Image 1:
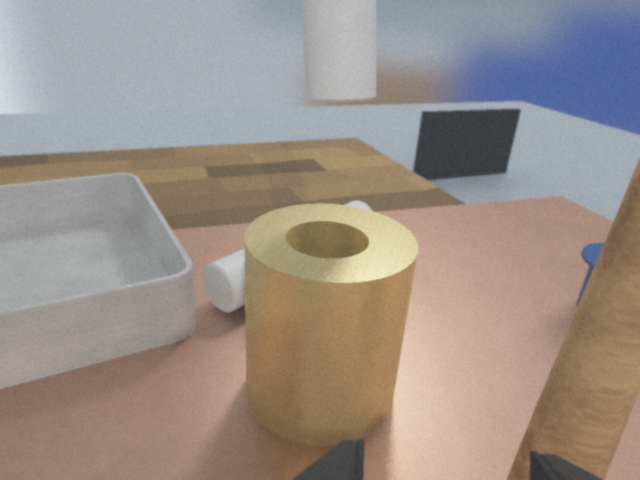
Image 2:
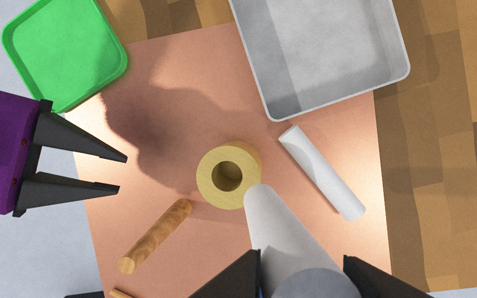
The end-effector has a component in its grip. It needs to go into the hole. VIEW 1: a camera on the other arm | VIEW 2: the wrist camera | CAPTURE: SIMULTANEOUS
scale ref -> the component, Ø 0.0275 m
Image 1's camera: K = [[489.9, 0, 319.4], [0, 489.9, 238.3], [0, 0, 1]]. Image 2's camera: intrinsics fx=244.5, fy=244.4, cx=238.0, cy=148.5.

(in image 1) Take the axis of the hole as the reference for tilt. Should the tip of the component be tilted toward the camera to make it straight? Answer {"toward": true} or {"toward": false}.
{"toward": false}
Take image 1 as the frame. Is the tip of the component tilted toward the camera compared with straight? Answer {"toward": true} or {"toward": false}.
{"toward": true}
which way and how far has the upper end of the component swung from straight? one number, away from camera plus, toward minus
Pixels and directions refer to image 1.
+7.0°
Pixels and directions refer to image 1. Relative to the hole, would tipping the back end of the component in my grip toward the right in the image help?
Yes
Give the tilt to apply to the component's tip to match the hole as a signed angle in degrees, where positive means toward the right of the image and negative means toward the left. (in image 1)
-5.6°
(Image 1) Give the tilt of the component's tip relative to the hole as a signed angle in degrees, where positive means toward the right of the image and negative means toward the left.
+5.6°
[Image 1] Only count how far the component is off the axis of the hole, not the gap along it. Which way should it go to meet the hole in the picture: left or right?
Left
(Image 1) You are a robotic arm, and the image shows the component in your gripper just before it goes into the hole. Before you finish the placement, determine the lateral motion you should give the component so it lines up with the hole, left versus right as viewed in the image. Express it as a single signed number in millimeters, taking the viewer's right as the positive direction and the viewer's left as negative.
-1.2 mm
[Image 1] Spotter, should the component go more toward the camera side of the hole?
Yes
